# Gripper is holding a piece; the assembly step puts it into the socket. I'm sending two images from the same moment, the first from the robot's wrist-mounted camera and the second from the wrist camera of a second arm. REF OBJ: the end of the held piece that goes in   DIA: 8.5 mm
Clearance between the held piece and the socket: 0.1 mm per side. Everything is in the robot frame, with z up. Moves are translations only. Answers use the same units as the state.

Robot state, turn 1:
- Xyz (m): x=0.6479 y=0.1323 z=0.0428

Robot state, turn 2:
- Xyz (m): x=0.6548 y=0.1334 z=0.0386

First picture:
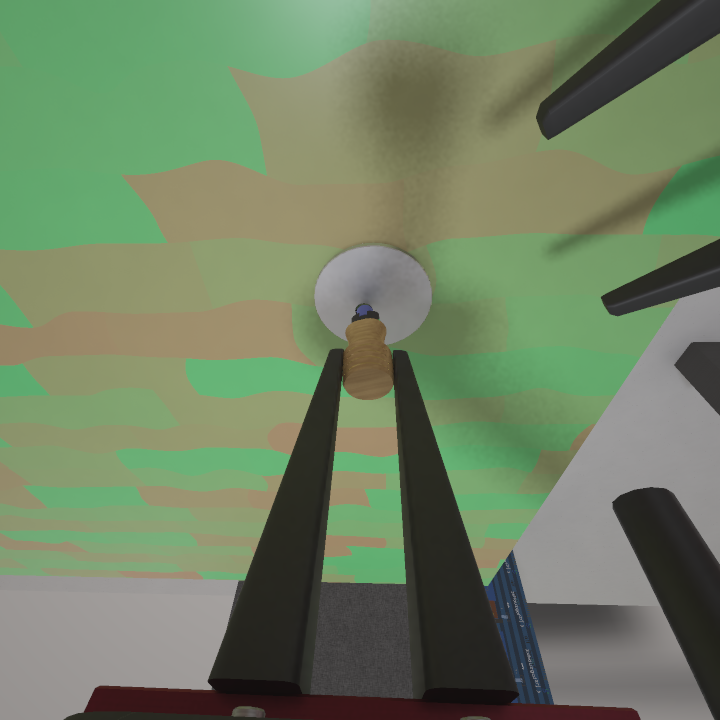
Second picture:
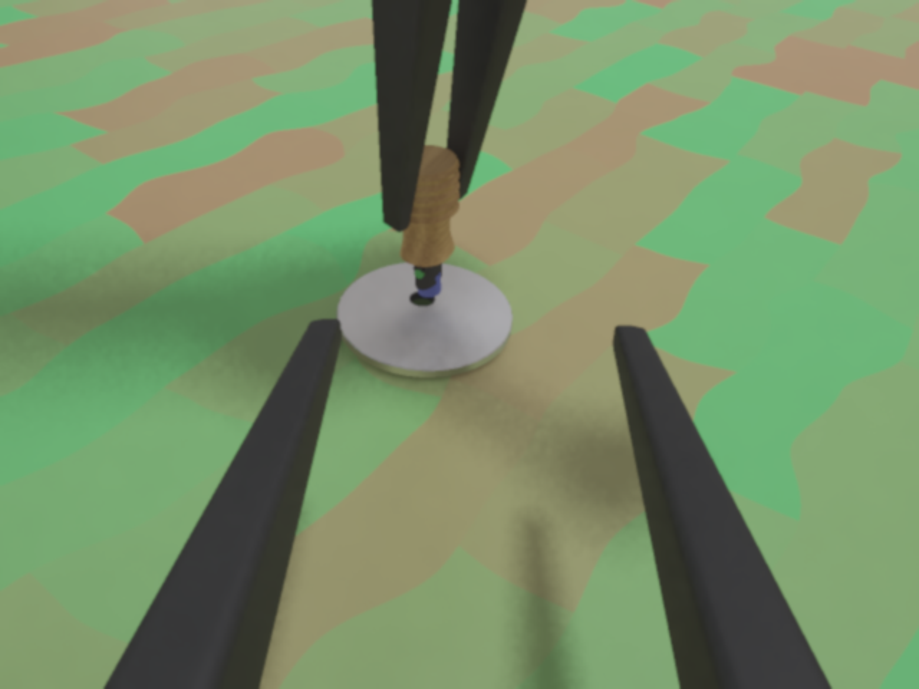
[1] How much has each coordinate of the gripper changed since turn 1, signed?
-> x=0.0069 y=0.0011 z=-0.0042

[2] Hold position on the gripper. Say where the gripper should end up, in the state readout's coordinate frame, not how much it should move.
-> x=0.6548 y=0.1334 z=0.0386

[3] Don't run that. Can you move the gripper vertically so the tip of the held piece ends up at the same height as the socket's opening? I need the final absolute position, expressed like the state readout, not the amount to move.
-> x=0.6548 y=0.1334 z=0.0328
